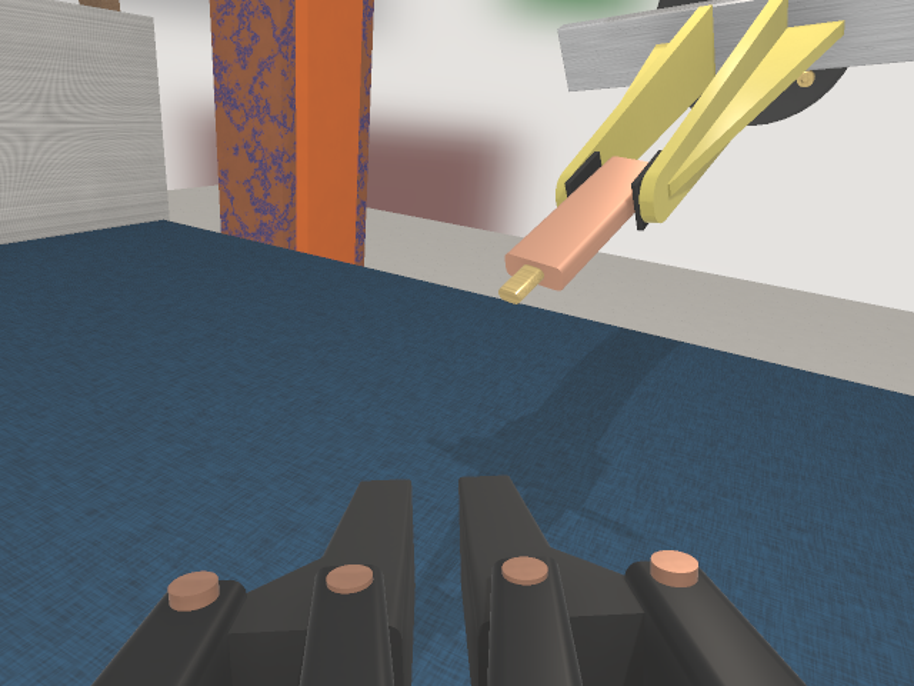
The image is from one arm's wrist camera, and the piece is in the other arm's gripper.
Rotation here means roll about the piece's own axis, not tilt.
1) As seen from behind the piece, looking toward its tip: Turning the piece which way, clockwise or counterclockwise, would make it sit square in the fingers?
clockwise

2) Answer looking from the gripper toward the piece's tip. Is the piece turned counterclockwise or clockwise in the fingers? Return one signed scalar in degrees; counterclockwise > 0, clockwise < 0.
+9
